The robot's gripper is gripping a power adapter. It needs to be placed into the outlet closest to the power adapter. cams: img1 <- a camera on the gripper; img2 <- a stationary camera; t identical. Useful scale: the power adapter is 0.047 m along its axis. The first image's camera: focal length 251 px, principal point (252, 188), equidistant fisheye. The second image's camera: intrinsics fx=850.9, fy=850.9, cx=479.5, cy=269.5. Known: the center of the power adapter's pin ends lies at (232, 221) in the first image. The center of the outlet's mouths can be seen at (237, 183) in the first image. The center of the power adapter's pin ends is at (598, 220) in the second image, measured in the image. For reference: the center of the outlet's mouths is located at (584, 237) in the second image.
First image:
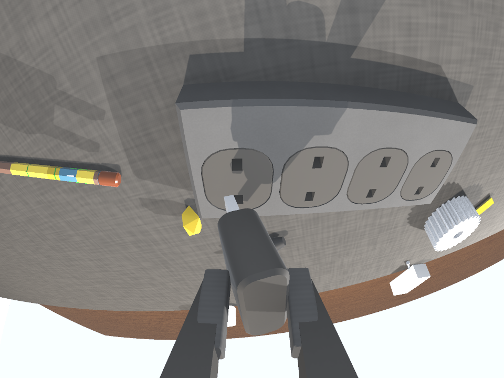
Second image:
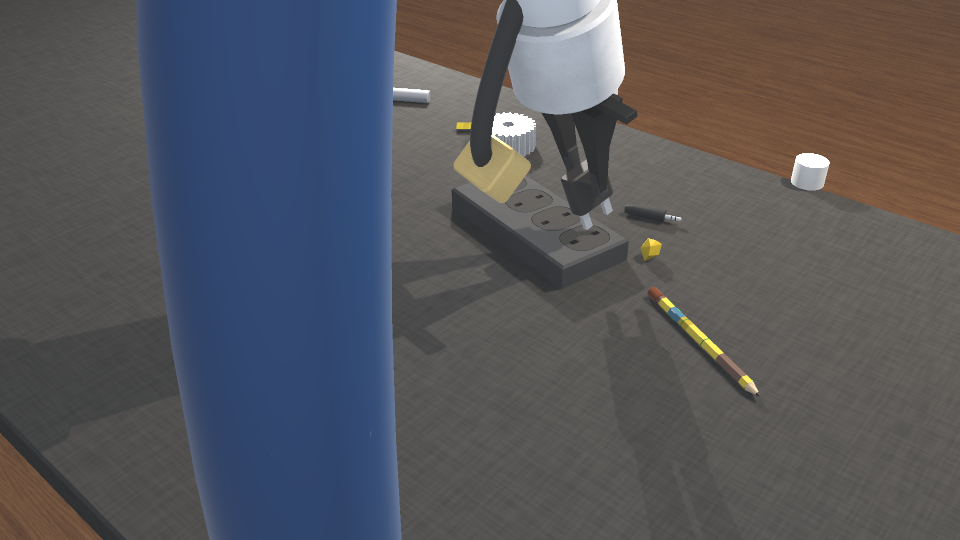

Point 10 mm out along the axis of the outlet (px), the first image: (238, 199)
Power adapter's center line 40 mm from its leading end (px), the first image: (259, 293)
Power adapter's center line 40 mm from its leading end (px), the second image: (584, 176)
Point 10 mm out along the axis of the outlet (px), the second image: (585, 226)
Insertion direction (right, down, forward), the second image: [0.01, 0.82, 0.57]
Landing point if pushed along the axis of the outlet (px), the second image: (597, 235)
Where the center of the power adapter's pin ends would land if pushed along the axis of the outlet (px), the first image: (231, 198)
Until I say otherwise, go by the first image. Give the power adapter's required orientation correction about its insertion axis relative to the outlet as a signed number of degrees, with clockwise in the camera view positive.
2°
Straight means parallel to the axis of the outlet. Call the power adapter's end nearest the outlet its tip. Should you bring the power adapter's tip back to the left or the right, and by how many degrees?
The right, 12°
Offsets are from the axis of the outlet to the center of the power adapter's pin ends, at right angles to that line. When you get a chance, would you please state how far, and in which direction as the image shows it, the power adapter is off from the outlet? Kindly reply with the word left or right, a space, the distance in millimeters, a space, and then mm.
left 3 mm
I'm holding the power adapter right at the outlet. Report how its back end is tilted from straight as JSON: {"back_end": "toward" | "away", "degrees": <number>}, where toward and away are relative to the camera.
{"back_end": "toward", "degrees": 15}
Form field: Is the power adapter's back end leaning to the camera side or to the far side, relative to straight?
The back end leans 15° to the camera side.
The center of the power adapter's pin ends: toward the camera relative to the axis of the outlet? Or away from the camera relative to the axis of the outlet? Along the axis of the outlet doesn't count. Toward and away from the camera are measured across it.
Away
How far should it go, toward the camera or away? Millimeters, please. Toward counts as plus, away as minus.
+10 mm
